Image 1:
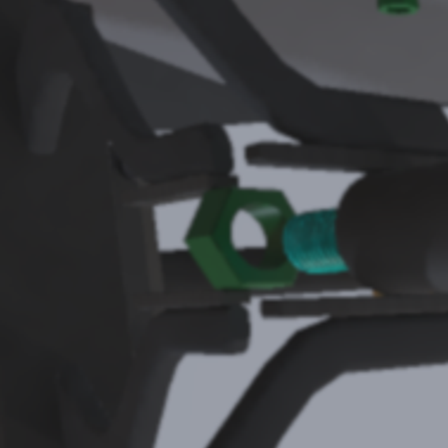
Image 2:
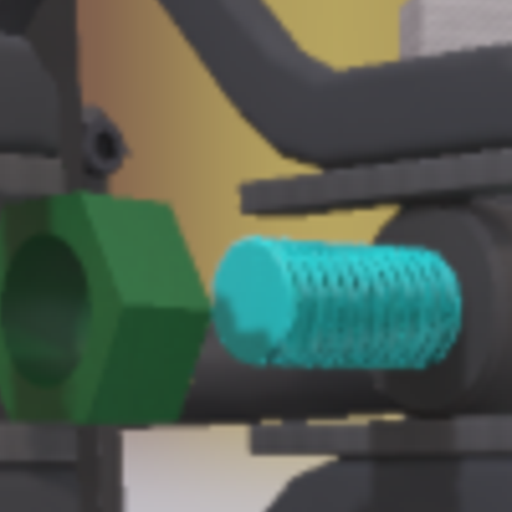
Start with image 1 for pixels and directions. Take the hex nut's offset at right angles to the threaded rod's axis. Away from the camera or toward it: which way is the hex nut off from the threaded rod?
toward

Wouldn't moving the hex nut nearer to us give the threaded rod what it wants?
No

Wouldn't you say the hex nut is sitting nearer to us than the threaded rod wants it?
Yes

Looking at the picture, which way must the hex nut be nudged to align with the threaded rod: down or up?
Down

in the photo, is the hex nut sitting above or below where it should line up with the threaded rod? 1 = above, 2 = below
1
